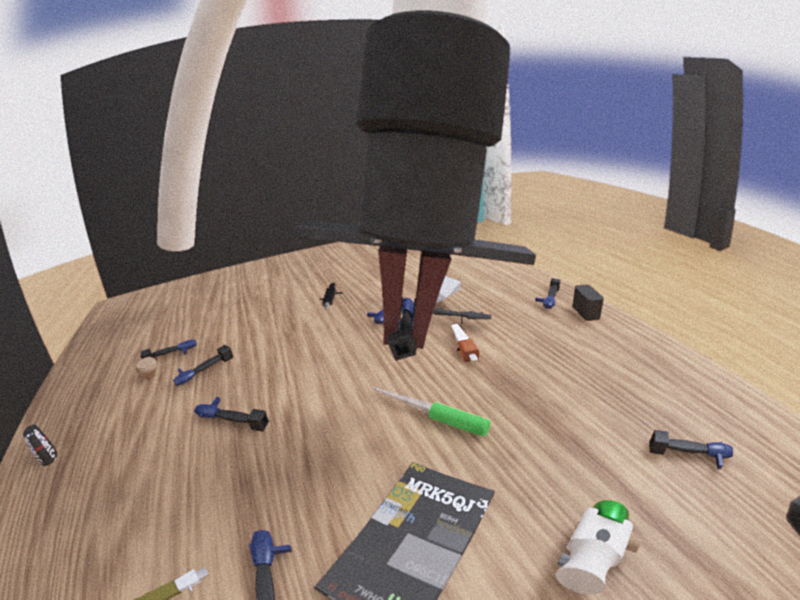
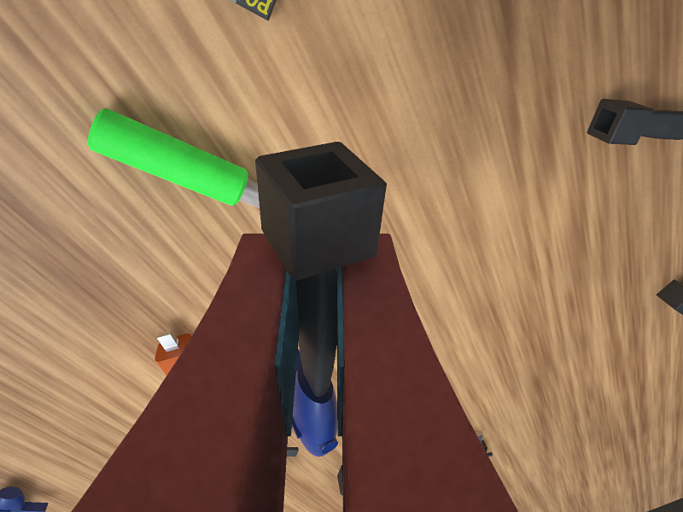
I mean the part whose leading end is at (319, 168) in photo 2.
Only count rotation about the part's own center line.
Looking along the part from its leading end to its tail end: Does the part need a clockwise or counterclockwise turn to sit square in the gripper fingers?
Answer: clockwise
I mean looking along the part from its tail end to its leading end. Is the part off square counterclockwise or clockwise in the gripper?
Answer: clockwise
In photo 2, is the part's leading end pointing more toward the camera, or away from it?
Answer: toward
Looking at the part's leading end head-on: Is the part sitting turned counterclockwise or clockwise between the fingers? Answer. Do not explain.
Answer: counterclockwise
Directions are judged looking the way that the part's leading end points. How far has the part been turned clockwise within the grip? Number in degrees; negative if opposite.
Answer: 27
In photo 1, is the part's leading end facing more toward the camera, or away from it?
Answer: toward
